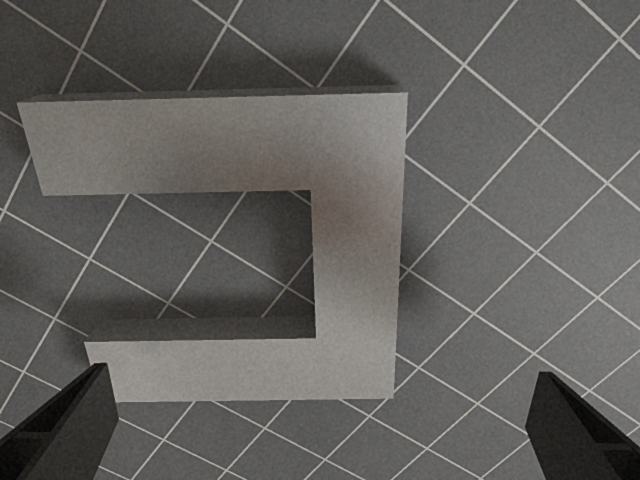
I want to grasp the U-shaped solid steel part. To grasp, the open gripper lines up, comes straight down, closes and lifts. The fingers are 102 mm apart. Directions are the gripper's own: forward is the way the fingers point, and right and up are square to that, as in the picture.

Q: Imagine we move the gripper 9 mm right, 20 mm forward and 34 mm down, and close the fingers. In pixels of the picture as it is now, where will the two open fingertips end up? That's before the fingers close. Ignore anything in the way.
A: (185, 430) and (516, 437)

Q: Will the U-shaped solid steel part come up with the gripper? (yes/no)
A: no

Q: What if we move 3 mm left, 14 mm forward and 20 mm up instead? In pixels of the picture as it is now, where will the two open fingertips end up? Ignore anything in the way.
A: (107, 290) and (513, 298)
